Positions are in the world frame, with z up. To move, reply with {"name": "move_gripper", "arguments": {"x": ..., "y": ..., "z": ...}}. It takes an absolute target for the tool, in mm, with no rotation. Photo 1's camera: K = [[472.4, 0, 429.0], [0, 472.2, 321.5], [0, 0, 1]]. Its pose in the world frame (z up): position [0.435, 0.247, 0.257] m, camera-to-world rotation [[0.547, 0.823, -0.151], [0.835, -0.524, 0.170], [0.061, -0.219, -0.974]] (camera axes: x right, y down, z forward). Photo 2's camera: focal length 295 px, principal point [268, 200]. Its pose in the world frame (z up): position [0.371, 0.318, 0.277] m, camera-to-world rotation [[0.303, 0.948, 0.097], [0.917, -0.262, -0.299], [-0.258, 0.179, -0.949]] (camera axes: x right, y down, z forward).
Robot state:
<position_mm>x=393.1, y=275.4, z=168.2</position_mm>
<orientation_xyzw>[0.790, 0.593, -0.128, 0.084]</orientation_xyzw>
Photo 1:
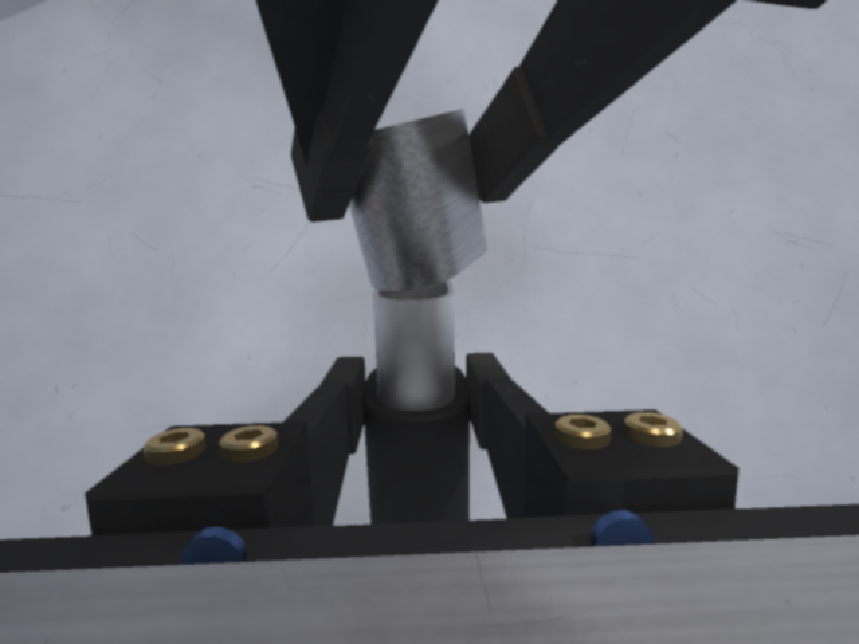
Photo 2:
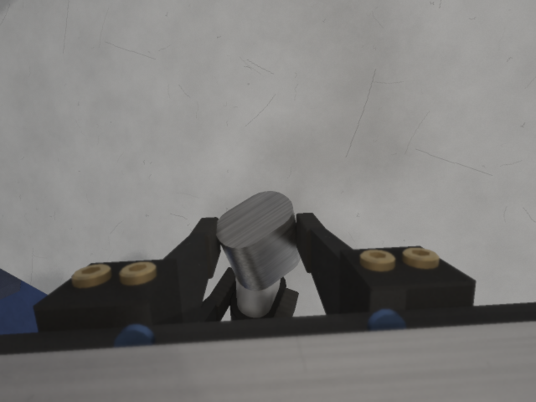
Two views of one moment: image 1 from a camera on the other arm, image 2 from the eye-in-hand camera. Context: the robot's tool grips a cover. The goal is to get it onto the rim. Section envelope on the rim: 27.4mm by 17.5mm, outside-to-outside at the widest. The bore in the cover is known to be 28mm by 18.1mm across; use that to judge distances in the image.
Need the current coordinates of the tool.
x=393.1, y=275.4, z=168.2

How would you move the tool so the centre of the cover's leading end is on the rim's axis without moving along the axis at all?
{"name": "move_gripper", "arguments": {"x": 390.7, "y": 272.2, "z": 167.4}}
